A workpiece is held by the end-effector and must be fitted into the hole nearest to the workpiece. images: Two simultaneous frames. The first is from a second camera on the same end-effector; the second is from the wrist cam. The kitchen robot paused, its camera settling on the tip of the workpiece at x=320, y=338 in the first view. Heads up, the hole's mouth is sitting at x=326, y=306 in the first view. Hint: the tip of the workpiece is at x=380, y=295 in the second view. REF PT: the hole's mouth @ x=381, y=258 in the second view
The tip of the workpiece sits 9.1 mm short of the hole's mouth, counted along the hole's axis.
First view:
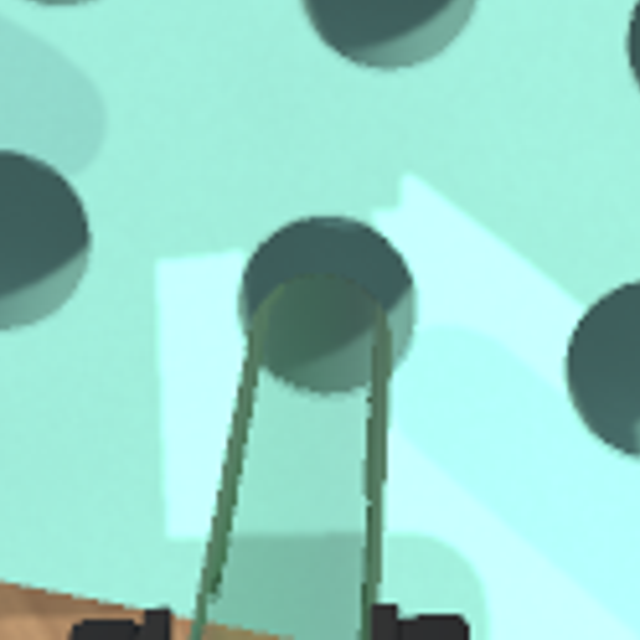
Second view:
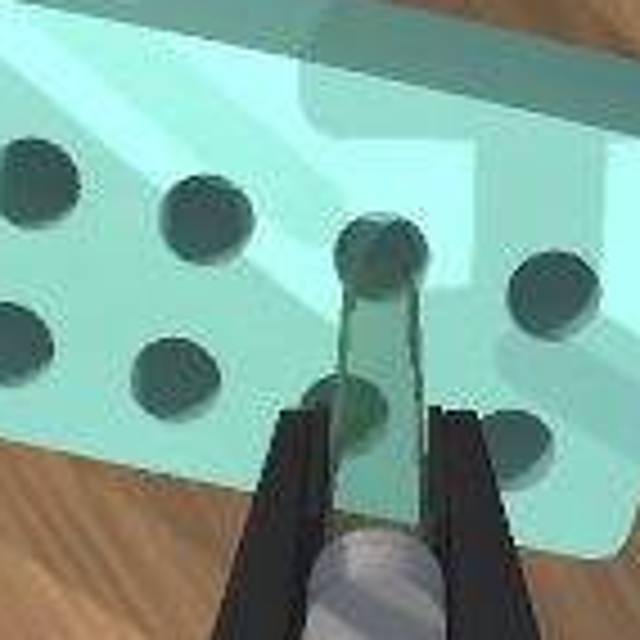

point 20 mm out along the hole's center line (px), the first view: x=311, y=432
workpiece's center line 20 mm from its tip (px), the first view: x=303, y=477
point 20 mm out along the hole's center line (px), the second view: x=381, y=318
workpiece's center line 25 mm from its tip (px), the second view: x=379, y=380
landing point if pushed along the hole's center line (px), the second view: x=380, y=269
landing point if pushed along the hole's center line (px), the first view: x=327, y=286
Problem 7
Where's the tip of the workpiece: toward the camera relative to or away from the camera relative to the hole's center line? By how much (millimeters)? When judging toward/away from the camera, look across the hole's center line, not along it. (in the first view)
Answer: 1.3 mm toward
